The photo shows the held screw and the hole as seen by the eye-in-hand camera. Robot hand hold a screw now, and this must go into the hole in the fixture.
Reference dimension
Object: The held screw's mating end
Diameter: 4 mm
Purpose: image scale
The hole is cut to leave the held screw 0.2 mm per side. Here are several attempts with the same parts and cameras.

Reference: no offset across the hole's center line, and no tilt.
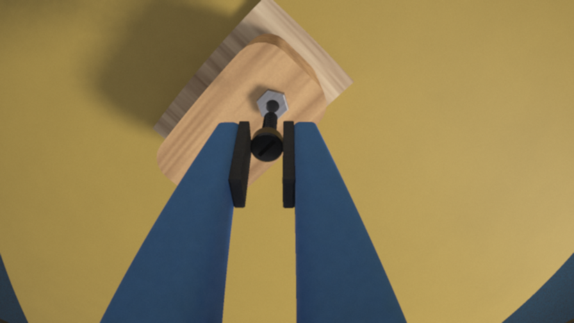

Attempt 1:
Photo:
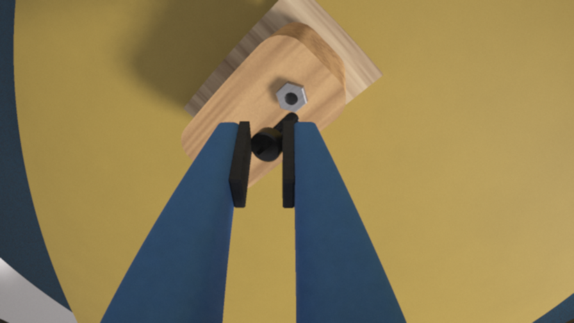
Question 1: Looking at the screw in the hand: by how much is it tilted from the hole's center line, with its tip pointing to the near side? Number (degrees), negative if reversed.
0

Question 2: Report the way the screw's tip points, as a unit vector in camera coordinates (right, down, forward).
[0.34, -0.46, 0.82]

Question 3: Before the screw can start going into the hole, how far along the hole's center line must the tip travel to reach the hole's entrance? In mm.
13.1 mm

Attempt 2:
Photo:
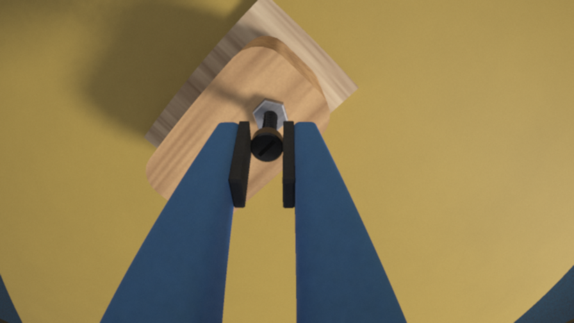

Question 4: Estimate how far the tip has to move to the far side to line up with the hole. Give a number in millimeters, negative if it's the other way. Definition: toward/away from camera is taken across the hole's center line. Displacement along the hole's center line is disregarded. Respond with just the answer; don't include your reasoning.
0.0

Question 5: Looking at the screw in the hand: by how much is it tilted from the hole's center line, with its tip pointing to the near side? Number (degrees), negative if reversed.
0

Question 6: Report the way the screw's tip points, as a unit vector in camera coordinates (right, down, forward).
[0.00, -0.48, 0.88]

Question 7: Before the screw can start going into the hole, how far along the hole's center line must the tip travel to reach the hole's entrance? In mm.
0.1 mm

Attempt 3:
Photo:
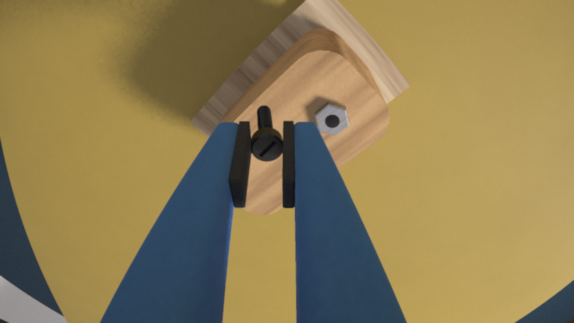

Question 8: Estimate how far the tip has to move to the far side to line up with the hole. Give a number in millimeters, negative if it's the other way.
0.9

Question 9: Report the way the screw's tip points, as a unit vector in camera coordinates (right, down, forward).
[-0.11, -0.58, 0.81]

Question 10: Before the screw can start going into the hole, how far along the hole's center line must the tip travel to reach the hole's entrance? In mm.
1.0 mm

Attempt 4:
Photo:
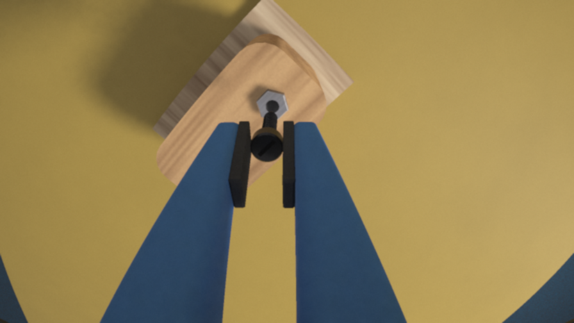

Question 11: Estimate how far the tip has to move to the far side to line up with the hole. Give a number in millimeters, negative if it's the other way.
0.0

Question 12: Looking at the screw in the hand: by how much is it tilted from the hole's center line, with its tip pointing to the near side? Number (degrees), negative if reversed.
0

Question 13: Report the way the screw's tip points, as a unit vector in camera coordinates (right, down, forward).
[0.00, -0.48, 0.88]

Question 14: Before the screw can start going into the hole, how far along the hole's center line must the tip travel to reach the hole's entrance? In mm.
10.2 mm

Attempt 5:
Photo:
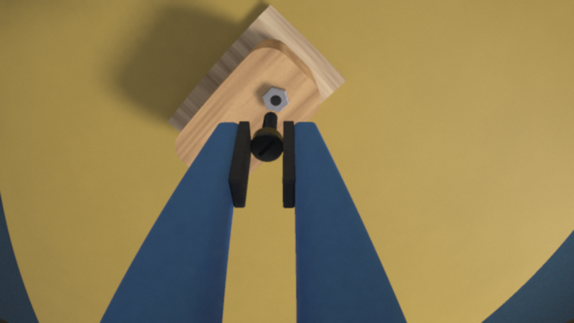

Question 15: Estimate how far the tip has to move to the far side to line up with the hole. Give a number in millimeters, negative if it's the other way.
4.0

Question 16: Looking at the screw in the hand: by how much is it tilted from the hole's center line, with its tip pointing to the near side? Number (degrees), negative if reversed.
0

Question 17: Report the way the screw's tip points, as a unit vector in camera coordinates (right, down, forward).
[0.00, -0.48, 0.88]

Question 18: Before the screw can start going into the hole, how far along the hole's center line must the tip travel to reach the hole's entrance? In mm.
30.0 mm

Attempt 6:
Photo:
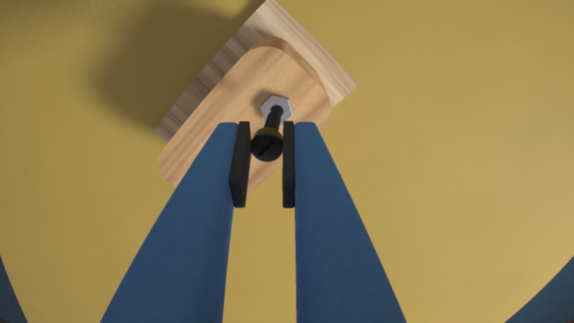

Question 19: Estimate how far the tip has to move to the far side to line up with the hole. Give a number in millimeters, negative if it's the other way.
1.1

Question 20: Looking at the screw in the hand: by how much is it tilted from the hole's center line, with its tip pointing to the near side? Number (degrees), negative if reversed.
1

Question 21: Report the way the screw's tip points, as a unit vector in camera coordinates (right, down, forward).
[0.05, -0.49, 0.87]

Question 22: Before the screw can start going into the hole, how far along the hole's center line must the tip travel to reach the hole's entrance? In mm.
8.3 mm

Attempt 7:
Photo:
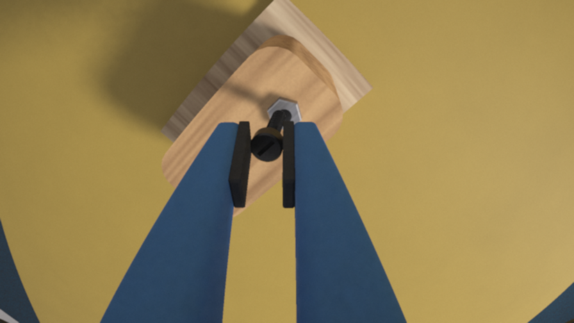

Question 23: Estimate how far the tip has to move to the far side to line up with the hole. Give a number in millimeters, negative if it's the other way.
0.7

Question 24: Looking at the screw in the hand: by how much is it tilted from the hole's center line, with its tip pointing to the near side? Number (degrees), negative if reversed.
2

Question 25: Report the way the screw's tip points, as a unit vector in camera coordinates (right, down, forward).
[0.13, -0.50, 0.85]

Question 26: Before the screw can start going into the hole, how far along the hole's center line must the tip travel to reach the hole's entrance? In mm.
2.4 mm
